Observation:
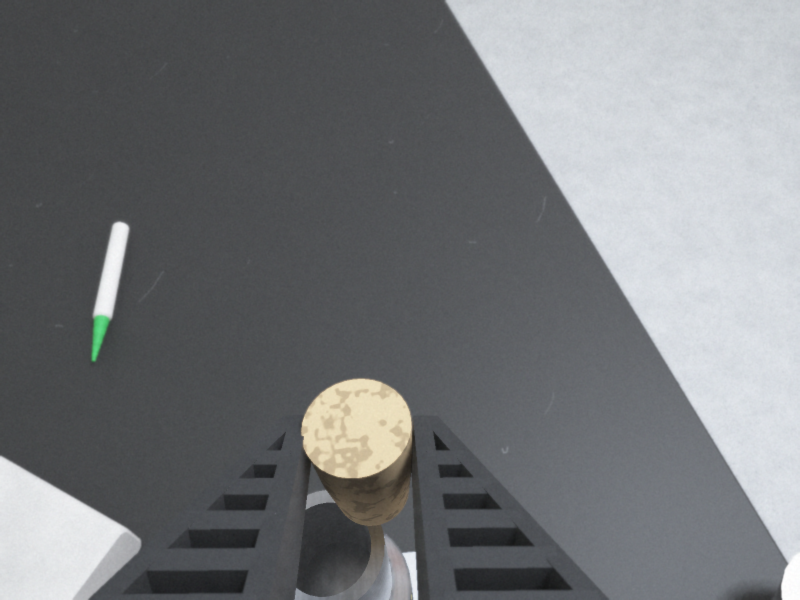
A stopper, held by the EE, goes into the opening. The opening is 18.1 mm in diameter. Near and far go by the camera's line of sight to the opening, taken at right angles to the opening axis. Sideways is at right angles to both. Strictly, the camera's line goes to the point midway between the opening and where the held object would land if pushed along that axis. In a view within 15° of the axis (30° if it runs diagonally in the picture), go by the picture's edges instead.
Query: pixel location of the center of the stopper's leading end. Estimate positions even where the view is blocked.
(372, 489)
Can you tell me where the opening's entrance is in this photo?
(326, 547)
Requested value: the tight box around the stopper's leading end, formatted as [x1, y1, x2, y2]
[336, 455, 408, 525]
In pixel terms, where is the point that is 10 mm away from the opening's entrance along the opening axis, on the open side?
(318, 531)
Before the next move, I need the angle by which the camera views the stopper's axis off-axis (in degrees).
24°
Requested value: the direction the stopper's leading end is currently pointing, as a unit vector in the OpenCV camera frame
[0.07, 0.65, 0.76]
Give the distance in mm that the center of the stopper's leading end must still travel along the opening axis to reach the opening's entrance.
4.4 mm
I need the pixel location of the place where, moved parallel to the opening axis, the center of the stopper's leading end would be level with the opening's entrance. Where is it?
(374, 497)
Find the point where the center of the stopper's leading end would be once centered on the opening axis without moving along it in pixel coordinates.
(322, 540)
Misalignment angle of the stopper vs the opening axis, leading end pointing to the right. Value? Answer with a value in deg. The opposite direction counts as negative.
1
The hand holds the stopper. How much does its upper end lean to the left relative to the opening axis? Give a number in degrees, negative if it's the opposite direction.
1
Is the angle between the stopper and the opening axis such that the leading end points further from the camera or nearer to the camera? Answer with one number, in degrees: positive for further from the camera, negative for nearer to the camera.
-3
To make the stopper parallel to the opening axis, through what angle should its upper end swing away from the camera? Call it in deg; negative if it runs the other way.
-3
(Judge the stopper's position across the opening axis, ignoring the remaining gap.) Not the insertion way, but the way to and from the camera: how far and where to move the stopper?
6.1 mm closer to the camera
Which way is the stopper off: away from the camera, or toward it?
away
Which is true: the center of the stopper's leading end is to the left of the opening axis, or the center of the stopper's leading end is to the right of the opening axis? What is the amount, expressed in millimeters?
right, 12.3 mm
